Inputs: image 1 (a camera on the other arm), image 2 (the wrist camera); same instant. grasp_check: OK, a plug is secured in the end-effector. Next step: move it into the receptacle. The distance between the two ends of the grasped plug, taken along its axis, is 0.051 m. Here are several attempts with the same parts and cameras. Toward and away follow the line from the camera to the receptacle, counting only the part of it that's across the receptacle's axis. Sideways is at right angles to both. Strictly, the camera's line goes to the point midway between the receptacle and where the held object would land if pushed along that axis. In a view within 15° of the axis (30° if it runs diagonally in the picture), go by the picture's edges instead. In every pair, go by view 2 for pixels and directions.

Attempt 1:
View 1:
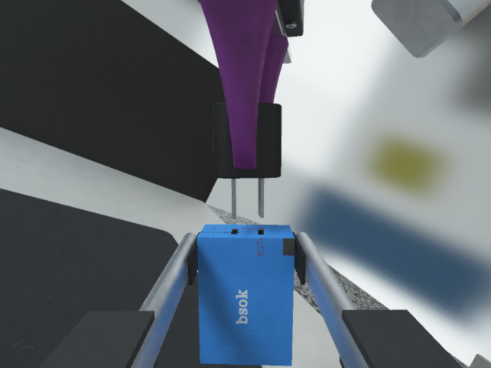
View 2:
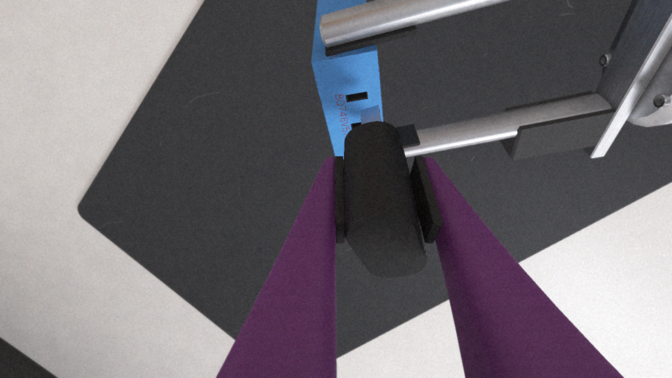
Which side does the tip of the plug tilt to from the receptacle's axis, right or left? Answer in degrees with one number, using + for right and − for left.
2
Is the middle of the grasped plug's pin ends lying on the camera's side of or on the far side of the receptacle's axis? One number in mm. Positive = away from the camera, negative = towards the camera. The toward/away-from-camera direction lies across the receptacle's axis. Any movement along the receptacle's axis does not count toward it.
-0.1
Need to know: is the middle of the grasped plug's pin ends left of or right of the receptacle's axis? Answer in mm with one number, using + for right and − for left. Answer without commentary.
5.1
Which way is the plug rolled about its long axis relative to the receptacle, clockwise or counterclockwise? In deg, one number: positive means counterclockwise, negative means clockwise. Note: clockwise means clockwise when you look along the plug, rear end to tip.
10
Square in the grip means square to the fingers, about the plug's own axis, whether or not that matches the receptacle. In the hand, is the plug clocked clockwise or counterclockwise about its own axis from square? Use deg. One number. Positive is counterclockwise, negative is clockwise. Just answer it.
21
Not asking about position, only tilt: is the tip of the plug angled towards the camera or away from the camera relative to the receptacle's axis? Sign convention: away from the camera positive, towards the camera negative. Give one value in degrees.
0

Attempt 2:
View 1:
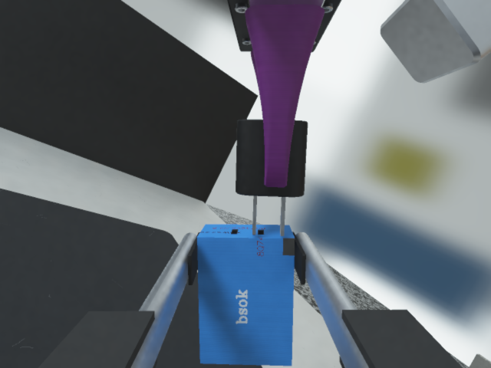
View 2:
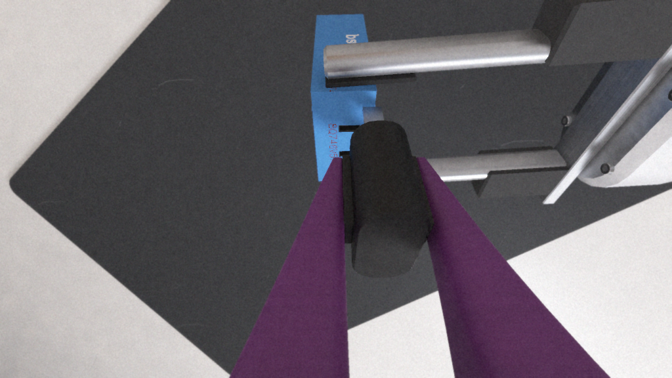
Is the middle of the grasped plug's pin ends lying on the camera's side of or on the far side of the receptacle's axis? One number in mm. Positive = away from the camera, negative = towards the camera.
-8.6
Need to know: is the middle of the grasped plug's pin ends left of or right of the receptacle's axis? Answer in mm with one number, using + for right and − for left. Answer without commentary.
8.2
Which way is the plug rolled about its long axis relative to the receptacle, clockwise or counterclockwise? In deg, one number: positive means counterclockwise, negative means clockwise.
-1
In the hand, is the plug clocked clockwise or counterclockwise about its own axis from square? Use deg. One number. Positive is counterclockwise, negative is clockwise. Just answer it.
0
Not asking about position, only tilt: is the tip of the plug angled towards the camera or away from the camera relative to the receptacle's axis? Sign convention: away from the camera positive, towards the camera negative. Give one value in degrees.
2

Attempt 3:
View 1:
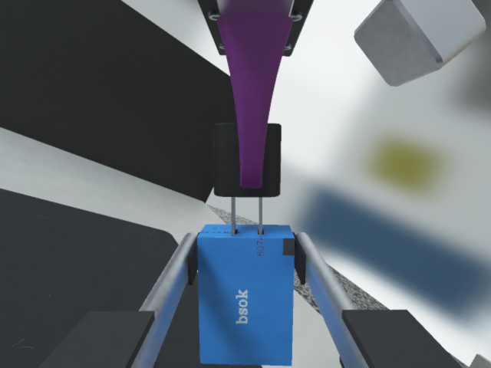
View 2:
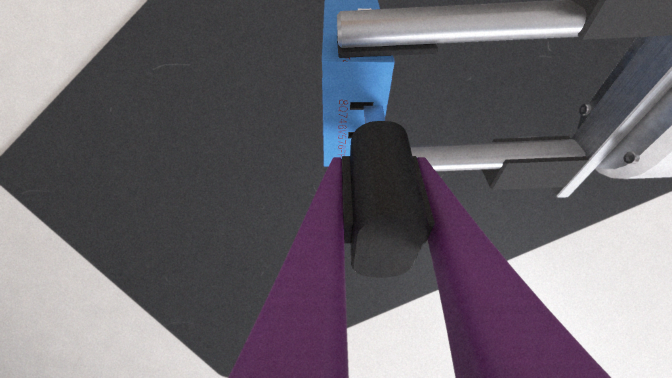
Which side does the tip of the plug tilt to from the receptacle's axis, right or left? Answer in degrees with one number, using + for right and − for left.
1
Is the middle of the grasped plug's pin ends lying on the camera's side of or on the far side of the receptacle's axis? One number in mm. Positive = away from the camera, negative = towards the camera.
1.0
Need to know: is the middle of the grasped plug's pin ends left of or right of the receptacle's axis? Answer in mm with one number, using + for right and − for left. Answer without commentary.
3.9
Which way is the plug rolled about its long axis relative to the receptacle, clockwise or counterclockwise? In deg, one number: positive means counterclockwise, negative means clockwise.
0
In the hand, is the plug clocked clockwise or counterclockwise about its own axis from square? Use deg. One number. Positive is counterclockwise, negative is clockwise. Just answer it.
0
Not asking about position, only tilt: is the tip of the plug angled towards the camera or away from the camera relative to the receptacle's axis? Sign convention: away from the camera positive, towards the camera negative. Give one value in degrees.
0

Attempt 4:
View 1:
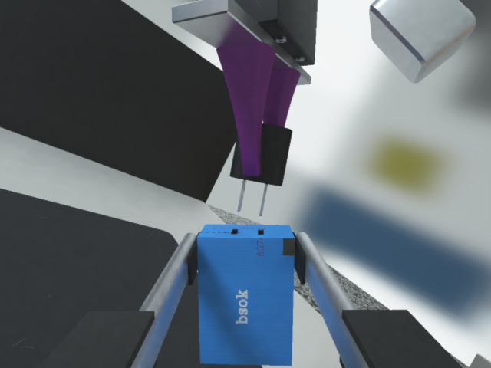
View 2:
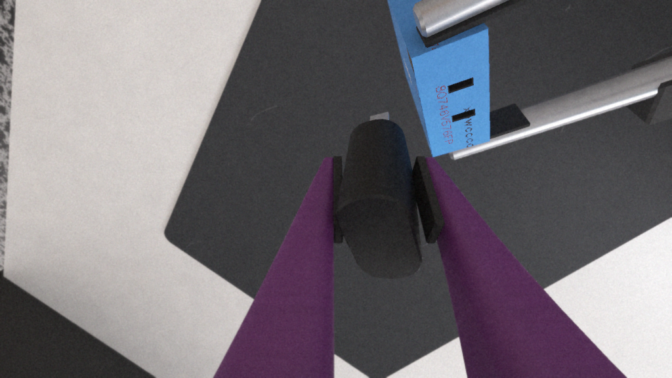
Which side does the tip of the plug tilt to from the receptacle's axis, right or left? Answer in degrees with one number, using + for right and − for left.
4
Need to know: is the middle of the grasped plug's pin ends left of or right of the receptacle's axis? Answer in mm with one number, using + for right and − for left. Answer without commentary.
-27.4
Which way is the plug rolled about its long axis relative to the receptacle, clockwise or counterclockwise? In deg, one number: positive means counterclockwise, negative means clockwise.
-3
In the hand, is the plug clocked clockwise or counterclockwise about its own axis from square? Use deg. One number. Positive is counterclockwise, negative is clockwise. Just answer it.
20
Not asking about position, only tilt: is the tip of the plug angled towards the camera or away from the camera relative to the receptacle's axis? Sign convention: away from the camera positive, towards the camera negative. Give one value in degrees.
11

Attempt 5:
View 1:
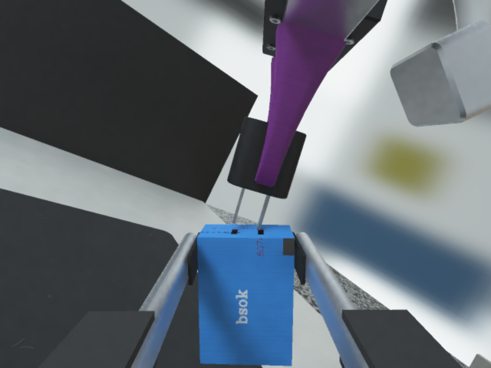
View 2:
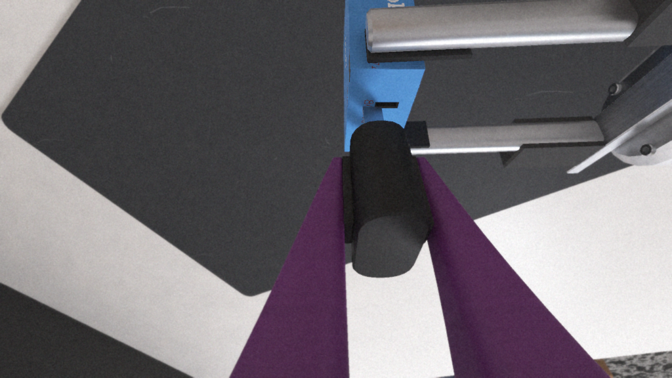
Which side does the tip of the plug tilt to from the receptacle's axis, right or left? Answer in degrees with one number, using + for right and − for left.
-3
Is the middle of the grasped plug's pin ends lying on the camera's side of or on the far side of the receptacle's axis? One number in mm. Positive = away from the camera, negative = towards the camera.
0.0
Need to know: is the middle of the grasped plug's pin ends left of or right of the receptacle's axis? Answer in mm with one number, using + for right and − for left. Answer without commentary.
-5.0
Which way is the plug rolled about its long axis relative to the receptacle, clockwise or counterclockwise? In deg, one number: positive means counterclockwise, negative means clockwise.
0
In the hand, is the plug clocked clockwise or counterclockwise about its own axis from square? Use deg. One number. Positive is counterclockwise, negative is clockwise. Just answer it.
0
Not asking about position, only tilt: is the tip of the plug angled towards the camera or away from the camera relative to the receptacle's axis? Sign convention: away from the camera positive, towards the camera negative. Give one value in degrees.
16
